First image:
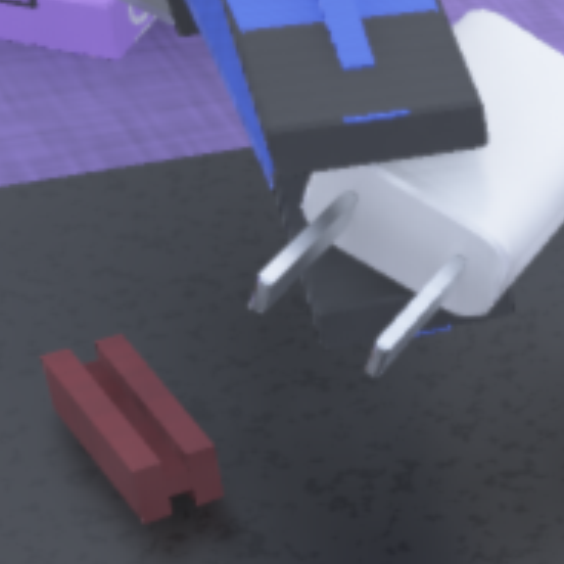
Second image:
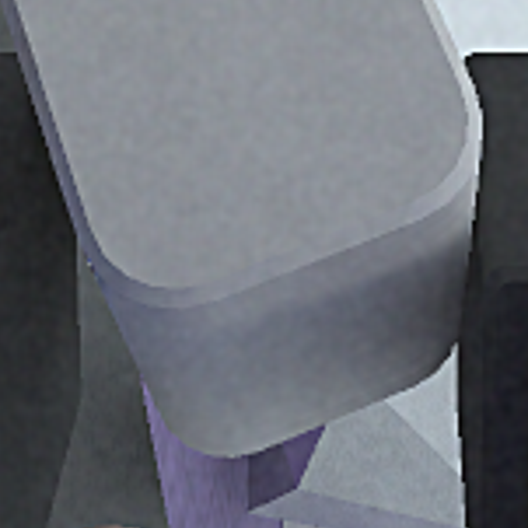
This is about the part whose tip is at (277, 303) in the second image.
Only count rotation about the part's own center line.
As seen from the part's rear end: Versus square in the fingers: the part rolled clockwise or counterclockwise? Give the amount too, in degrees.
Counterclockwise, 22°
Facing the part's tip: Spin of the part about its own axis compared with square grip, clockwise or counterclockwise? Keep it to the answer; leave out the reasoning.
Clockwise
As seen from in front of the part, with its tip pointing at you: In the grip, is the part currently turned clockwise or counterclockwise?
Clockwise
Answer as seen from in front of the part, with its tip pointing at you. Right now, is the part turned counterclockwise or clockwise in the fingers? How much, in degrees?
Clockwise, 22°
